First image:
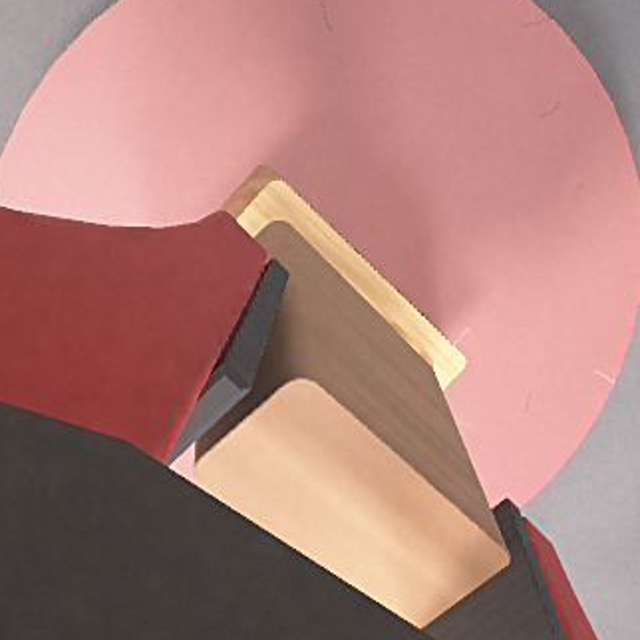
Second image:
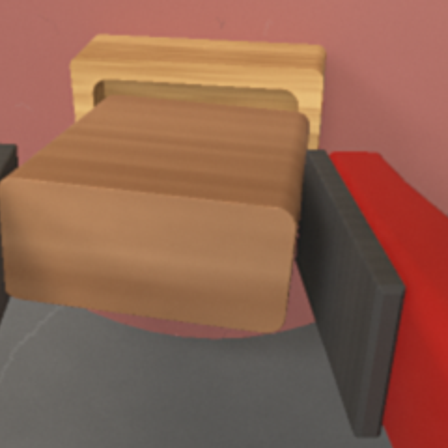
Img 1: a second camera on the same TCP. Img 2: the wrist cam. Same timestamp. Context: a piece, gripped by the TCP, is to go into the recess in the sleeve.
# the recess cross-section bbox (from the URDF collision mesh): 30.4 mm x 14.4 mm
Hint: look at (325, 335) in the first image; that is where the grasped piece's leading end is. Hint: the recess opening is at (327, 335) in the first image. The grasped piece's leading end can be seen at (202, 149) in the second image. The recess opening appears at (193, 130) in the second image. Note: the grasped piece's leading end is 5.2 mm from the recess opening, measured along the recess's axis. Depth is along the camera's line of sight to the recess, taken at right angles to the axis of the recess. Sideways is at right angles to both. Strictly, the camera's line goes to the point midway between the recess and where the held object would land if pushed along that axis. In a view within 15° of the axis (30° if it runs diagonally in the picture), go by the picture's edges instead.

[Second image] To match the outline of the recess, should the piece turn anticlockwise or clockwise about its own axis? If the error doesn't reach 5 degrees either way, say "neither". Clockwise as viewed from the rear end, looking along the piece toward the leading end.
neither

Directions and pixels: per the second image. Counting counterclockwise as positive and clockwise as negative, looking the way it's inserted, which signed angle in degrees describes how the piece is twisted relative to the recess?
-2°

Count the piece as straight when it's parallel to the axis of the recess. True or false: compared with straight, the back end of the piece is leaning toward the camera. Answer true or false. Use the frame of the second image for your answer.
true

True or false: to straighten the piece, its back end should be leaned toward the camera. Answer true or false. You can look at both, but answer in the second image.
false
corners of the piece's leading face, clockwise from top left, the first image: (197, 291), (279, 212), (440, 375), (364, 438)
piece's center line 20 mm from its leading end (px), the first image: (343, 421)
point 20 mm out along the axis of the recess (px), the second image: (163, 195)
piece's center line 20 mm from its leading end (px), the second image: (174, 197)
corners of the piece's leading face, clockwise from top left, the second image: (102, 93), (311, 112), (301, 204), (102, 182)
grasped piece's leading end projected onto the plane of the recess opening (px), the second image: (208, 134)
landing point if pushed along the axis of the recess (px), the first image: (317, 321)
